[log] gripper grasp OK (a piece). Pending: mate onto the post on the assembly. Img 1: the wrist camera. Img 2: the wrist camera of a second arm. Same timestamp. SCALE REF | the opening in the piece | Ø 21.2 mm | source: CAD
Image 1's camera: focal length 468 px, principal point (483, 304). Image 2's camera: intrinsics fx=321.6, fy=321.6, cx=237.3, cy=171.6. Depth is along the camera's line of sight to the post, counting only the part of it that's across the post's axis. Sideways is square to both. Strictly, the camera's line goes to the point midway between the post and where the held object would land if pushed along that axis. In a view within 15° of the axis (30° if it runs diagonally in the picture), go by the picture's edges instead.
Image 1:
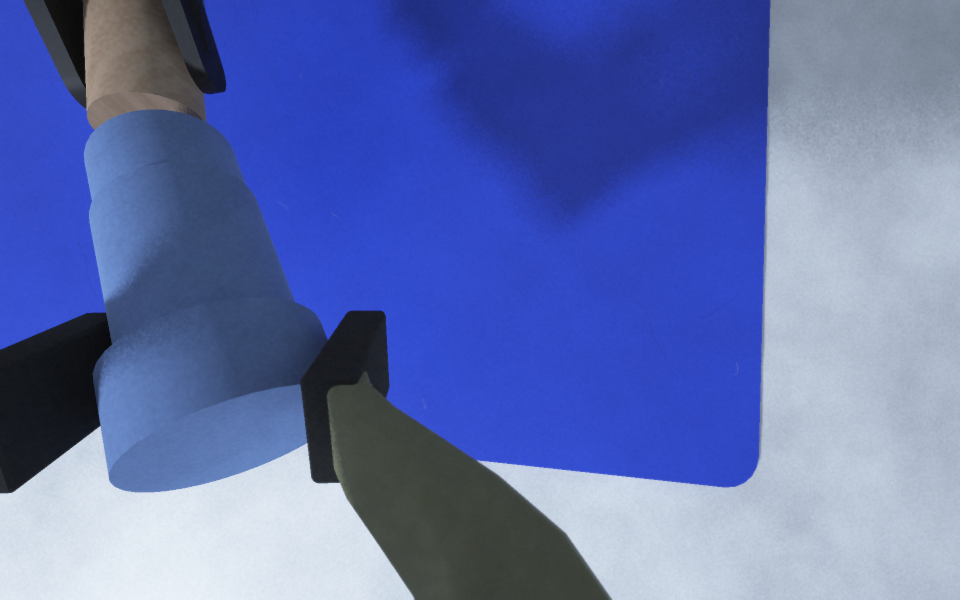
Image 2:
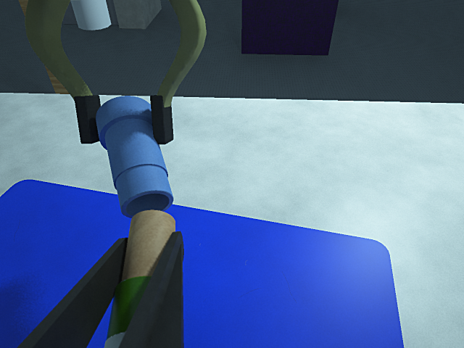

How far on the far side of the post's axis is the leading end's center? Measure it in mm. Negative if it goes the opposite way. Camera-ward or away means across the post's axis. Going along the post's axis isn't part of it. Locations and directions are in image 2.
-0.2
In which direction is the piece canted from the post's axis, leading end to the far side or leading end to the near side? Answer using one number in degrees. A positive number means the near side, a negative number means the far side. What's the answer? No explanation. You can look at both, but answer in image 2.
-7
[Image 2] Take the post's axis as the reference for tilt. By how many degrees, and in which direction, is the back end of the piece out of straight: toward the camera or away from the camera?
7°, toward the camera
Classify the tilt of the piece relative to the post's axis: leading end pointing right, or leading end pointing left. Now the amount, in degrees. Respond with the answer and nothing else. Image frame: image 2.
right, 17°
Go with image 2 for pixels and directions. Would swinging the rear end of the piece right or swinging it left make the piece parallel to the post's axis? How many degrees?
right, 17°
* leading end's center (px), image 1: (165, 162)
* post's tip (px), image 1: (150, 125)
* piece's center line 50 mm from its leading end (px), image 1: (226, 373)
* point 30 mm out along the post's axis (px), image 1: (160, 258)
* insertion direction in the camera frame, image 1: [-0.22, -0.95, 0.22]
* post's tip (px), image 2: (153, 223)
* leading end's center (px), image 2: (148, 205)
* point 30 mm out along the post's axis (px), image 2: (157, 177)
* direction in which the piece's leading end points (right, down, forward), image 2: [0.35, 0.79, -0.50]
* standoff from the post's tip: 10.2 mm
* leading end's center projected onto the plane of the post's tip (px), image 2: (146, 222)
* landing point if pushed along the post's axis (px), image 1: (162, 119)
